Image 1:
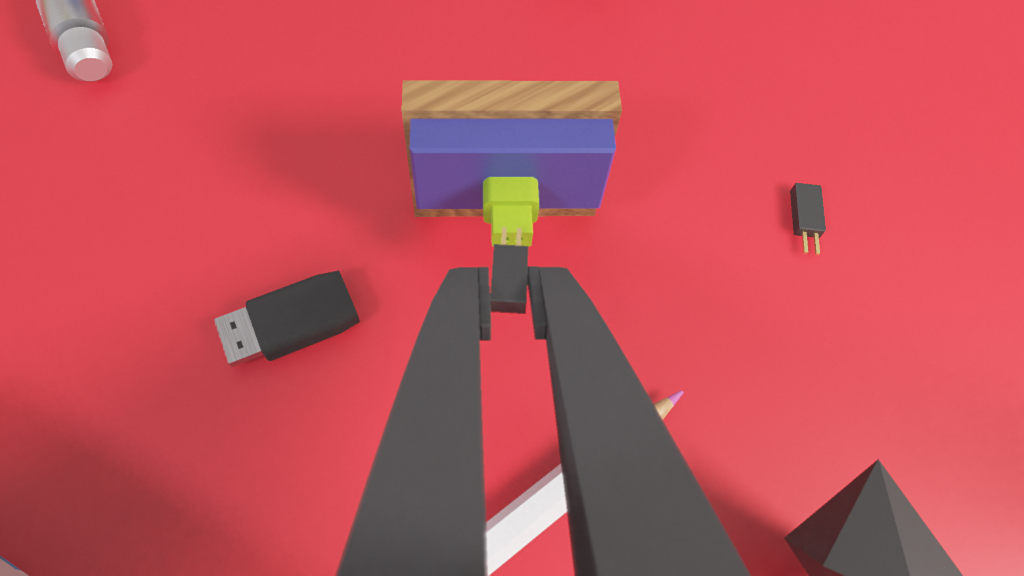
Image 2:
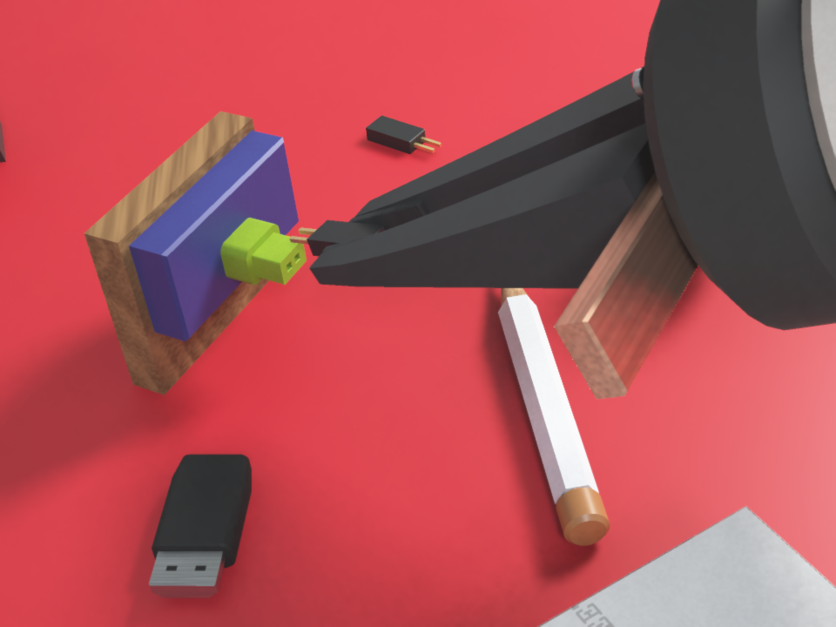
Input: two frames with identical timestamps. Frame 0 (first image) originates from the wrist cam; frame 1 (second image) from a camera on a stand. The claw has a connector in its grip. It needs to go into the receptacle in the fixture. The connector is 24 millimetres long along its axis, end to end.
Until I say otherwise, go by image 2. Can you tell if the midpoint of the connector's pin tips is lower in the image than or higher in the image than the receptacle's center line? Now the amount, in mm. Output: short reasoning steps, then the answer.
Tip at (295, 235), receptacle at (293, 262)
Gap along the axis ≈ 2.8 mm
Pushed straight in, it lands at (285, 232)
Its miss has a component of 26.9 px up in the image
Scale that way ≈ 4.28 px/mm
Offset = 26.9 / 4.28 = 6.3 mm
Answer: 6.3 mm higher
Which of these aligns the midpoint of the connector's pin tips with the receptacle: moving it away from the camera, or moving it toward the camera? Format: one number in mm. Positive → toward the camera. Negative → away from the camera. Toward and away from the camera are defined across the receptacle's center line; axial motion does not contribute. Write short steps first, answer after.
Image 2: tip at (295, 235), receptacle at (293, 262)
Image 1: tip at (511, 229), receptacle at (512, 239)
Let g be the gap along the axis, d the offset away from image 2's camera, and s the offset downward in image 2
s ≈ -6.3 mm
In image 2 it looks -1.1 mm out along the axis: 0.86 g + 0.5 d + 0.01 s = -1.1
In image 1 it looks 0.0 mm across the axis (right is positive): 0.67 d - 0.74 s = 0.0
Solving: g = 2.8 mm, d = -7.0 mm
Answer: -7.0
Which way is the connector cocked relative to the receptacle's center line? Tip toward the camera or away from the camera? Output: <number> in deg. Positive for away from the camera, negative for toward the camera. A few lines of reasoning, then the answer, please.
Tip at (295, 235)
10 mm back along its center line: (328, 238)
If it were straight, that would be at (332, 244)
The difference has a component of 4.5 px toward the camera
At about 2.13 px/mm, that's 4.5 / 2.13 = 2.1 mm
Its rear end leans asin(2.1 / 10) = 12° that way, so its tip points away from the camera
Answer: 12
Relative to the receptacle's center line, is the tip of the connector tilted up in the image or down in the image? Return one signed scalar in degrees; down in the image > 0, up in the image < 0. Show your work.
Tip at (295, 235)
10 mm back along its center line: (328, 238)
If it were straight, that would be at (332, 244)
The difference has a component of 4.5 px up in the image
At about 4.42 px/mm, that's 4.5 / 4.42 = 1.0 mm
Its rear end leans asin(1.0 / 10) = 6° that way, so its tip points down in the image
Answer: 6
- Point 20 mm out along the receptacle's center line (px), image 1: (515, 311)
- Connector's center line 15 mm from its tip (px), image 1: (509, 276)
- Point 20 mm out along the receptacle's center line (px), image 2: (366, 281)
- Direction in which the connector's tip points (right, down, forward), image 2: [-0.80, -0.12, 0.59]
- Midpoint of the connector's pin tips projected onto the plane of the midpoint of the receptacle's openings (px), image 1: (511, 219)
